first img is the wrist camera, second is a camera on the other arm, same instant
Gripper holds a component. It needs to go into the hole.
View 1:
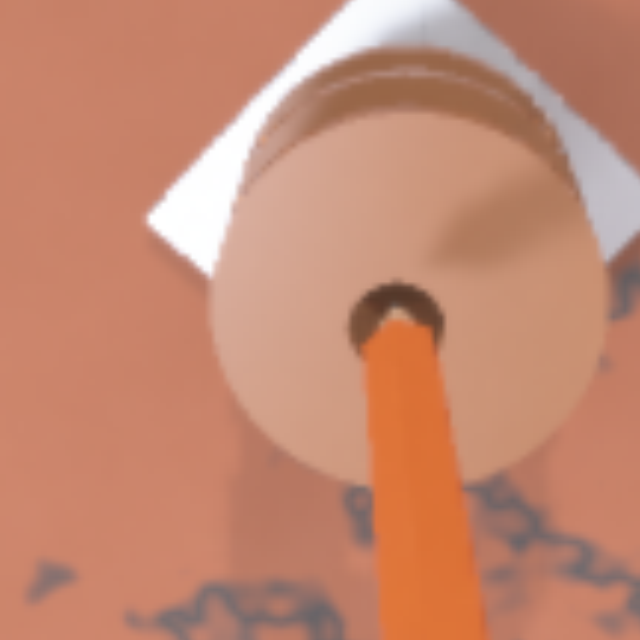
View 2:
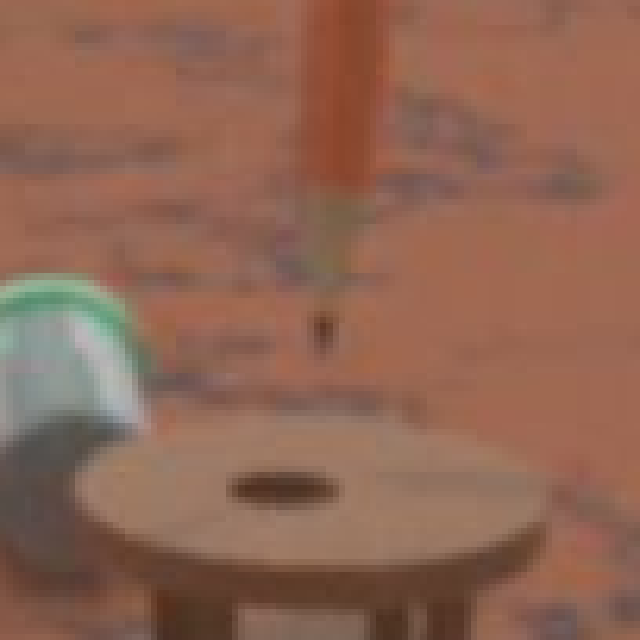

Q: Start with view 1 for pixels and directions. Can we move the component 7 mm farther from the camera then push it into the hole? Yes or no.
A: Yes. It's already straight, so go ahead.
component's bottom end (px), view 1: [395, 308]
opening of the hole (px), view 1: [396, 328]
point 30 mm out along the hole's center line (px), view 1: [397, 413]
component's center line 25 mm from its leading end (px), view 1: [403, 373]
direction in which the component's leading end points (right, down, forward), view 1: [-0.04, -0.46, 0.89]
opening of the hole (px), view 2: [283, 489]
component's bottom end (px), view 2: [321, 357]
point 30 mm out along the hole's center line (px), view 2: [291, 203]
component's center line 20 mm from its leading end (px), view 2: [337, 165]
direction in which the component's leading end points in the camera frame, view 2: [-0.04, 0.93, 0.38]
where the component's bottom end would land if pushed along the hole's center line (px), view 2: [318, 473]
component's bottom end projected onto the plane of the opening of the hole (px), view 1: [395, 277]

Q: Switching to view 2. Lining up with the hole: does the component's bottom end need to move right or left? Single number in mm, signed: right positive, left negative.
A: -4

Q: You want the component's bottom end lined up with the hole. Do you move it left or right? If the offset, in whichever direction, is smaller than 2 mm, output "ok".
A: left
